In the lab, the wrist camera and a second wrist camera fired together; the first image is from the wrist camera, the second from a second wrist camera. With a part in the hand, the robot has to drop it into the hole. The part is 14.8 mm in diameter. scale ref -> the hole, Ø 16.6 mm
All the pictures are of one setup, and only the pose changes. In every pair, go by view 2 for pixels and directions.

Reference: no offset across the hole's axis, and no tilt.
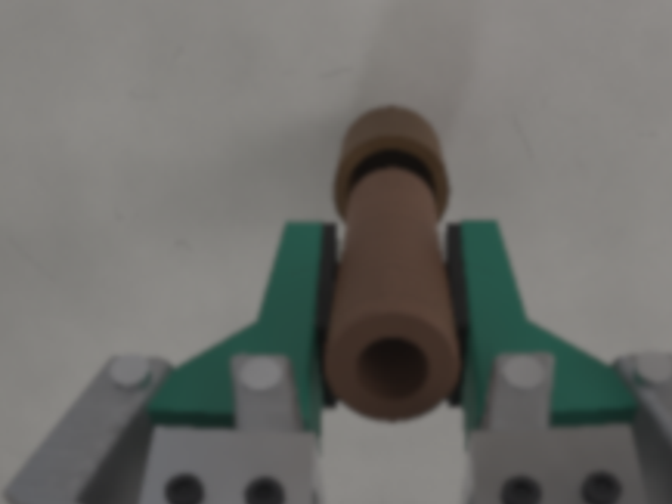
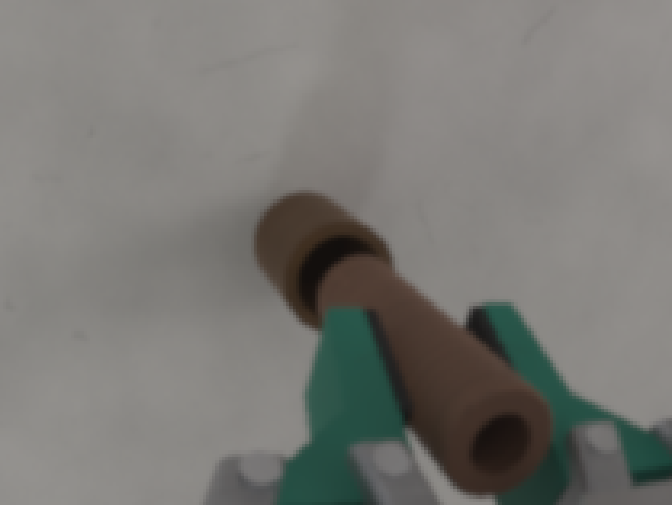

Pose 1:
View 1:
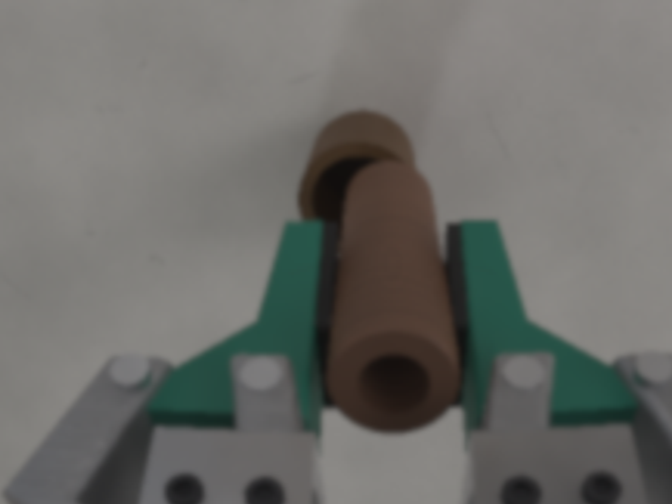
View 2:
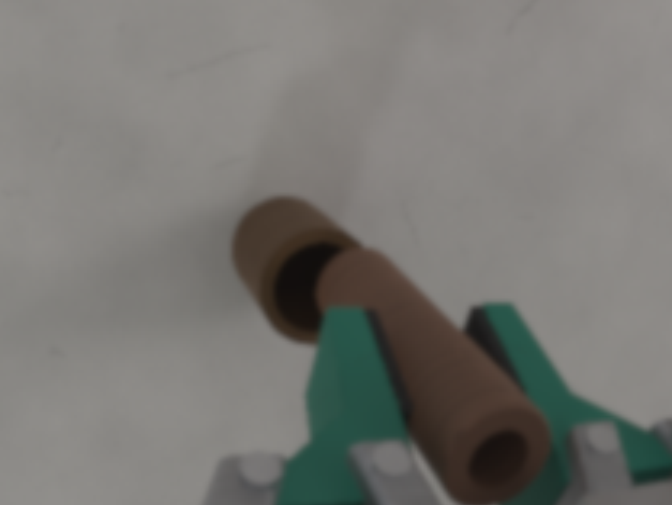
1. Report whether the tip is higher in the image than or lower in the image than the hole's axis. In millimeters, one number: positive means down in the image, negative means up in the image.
-1.4

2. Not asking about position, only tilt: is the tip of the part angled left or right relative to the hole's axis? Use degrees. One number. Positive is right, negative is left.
0

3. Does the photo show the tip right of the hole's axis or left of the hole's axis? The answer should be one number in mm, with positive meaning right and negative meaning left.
5.5

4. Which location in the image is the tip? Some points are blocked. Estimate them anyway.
(358, 288)

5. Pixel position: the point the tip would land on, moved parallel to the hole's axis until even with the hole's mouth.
(349, 279)

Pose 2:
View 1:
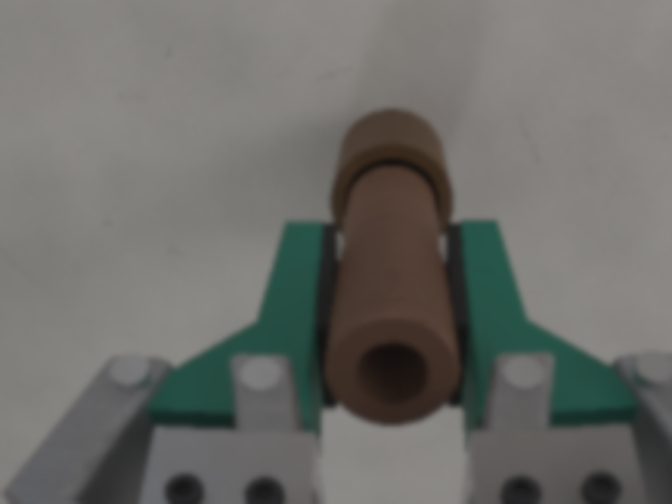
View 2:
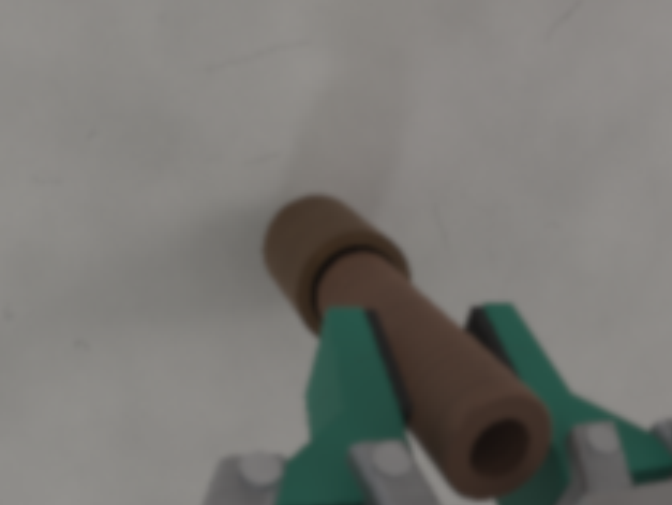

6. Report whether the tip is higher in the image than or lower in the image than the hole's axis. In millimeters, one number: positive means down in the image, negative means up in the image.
-0.1

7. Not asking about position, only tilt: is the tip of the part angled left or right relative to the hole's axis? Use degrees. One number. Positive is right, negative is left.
0

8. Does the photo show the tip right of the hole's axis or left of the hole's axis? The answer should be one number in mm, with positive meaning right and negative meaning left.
-0.1

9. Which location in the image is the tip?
(358, 294)

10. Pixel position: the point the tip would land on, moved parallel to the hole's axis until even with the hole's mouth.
(354, 290)
